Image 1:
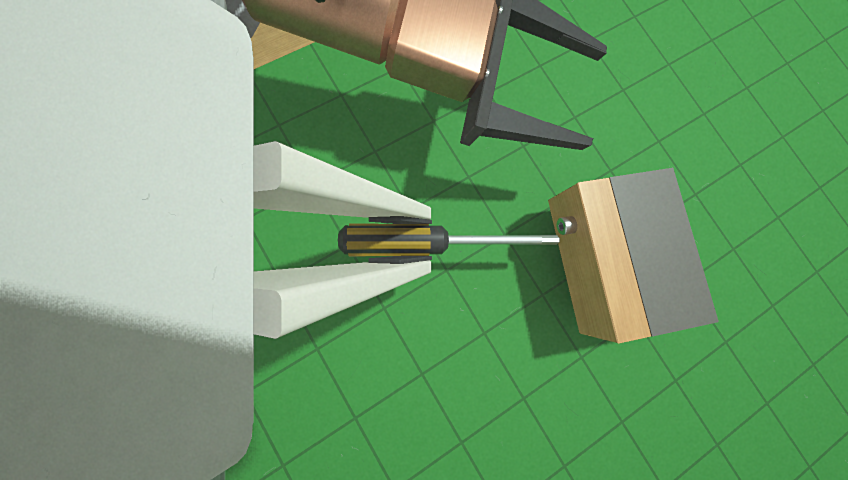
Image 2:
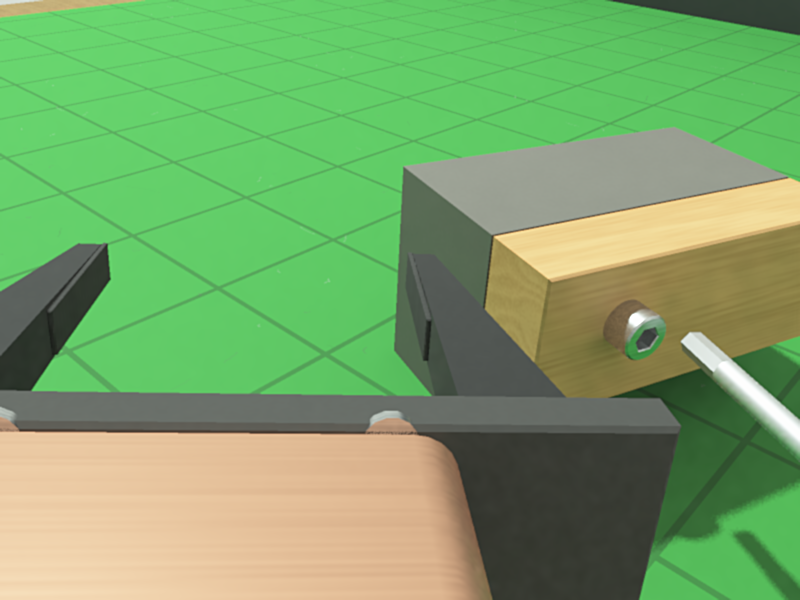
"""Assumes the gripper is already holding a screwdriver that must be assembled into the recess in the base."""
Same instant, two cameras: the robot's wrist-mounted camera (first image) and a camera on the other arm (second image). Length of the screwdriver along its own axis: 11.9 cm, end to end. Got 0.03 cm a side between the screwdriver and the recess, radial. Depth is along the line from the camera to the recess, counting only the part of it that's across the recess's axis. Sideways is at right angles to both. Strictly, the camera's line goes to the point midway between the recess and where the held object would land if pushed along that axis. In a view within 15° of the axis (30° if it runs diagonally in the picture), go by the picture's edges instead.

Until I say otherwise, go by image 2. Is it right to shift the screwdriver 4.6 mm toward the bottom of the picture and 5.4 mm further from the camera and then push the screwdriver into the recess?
No. That move goes the wrong way. Swing the screwdriver's rear end 6° toward the top of the picture and 7° further from the camera, pivoting on its tip. Roll it 8° anticlockwise, as seen from its rear end. Move the screwdriver 4.6 mm toward the bottom of the picture and 5.4 mm nearer to the camera. Then slide it straight in.
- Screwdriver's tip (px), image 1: (557, 239)
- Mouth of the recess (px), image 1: (561, 226)
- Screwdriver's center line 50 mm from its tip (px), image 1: (469, 239)
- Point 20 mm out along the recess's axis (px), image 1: (527, 232)
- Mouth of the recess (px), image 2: (647, 339)
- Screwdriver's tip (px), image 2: (690, 340)
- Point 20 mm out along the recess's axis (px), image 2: (729, 401)
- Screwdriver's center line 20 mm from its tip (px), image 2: (762, 406)
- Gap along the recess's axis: 3.9 mm
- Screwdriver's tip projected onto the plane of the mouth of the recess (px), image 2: (675, 330)
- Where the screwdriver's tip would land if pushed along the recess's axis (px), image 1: (564, 238)

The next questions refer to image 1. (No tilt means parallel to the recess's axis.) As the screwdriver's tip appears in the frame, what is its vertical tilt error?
Tip tilted down

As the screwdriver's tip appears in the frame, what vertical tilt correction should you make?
Tip tilted up

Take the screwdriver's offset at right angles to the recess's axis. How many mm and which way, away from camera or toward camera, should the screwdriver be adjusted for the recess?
0.9 mm away from the camera.

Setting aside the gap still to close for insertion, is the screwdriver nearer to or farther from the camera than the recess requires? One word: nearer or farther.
nearer
